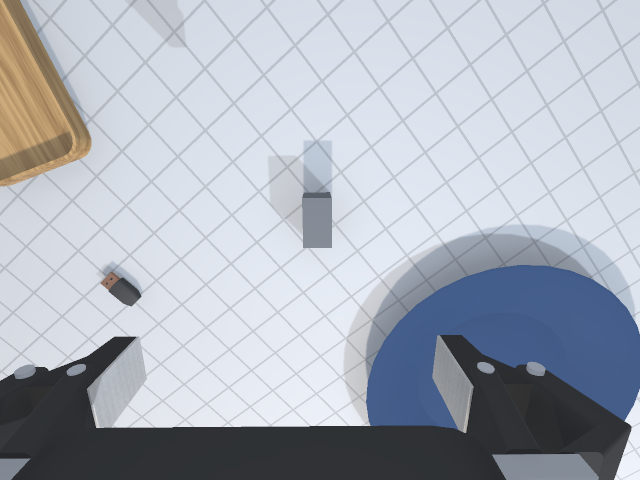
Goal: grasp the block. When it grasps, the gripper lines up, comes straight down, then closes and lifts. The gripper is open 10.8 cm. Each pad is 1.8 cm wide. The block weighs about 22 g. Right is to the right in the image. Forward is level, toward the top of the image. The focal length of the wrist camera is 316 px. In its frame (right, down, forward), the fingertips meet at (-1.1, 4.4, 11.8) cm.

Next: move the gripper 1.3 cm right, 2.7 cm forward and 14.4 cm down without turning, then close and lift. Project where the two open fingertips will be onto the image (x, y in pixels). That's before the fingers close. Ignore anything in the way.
(250, 211) and (388, 211)

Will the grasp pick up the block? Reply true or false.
true
